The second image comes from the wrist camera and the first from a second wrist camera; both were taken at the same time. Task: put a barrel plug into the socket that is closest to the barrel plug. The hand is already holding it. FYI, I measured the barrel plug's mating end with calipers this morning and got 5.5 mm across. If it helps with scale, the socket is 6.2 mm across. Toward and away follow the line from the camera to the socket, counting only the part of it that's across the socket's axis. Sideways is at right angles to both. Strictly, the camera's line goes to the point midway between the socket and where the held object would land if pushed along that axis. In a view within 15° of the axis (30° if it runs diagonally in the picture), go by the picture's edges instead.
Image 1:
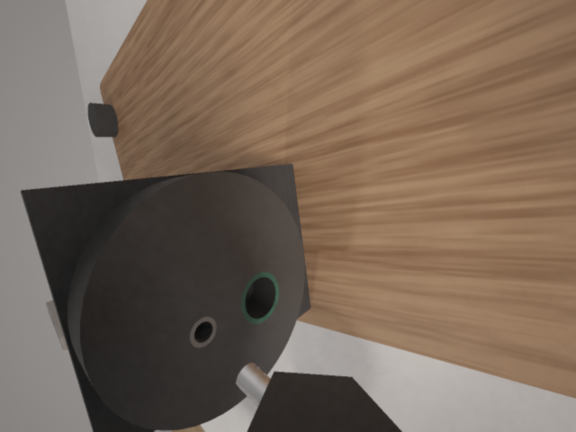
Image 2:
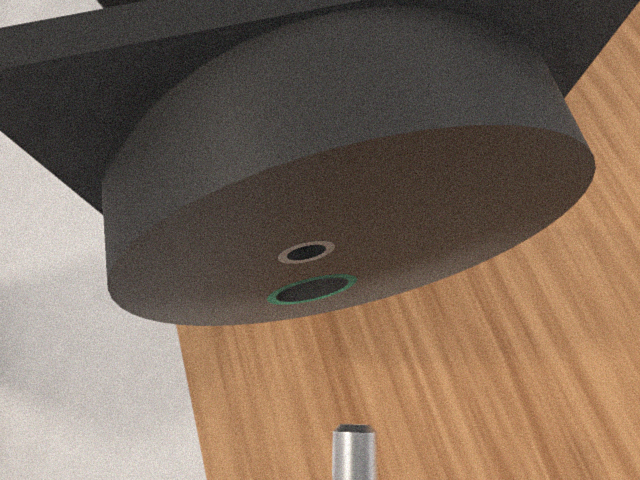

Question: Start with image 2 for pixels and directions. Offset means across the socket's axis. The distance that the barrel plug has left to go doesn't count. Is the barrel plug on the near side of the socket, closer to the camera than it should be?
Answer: Yes

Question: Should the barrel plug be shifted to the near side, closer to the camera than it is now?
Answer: No

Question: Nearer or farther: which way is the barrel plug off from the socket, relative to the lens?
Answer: Nearer

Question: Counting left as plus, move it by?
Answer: 1 mm

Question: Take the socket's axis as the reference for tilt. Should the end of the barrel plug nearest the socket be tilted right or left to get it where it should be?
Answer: left

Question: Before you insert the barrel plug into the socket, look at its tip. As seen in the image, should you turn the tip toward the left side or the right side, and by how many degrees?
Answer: The left side, 14 degrees

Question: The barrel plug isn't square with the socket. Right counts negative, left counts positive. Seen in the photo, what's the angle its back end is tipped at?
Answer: 14°
